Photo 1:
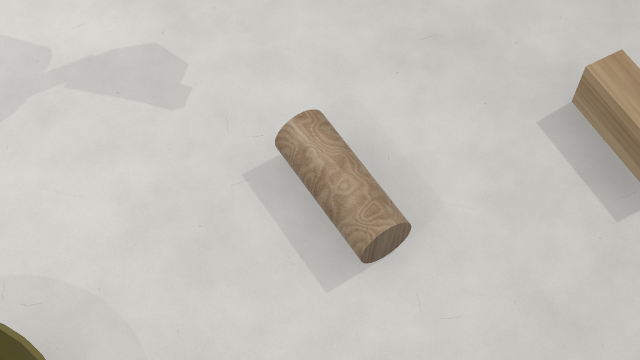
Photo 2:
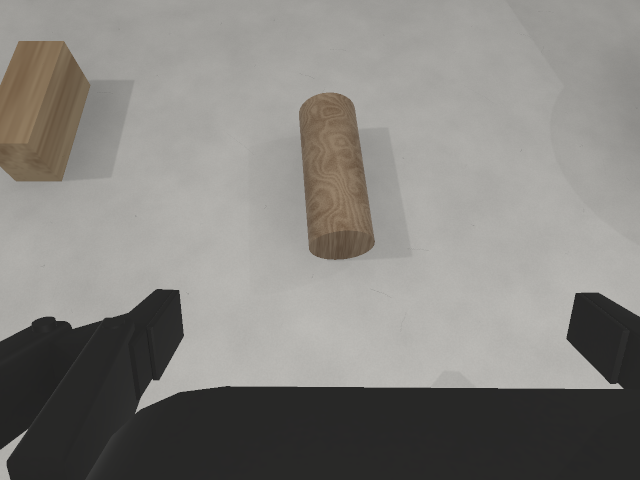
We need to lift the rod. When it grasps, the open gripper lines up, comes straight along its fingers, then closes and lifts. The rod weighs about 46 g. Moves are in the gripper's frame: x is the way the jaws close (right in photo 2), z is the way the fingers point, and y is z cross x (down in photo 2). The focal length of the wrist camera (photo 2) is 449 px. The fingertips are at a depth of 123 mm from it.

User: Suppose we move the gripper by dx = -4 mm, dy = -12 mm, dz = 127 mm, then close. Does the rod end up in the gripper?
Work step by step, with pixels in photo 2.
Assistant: Open fingertips: (242, 180) and (441, 181)
Their height above the table: 22 mm
Way in: clear.
The fingers overlap it by 24 mm from their tips.
Width at the pads: 33 mm
Once gripped, the pads press on it about 10° from head-on.
Weight: about 46 g
Center of mass: (333, 174)
The pads can hold that.
Answer: Yes

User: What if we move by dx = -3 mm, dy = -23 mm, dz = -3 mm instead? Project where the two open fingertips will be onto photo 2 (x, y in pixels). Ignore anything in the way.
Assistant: (158, 238) and (582, 241)

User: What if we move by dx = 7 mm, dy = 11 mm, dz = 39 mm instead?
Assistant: (235, 289) and (527, 291)
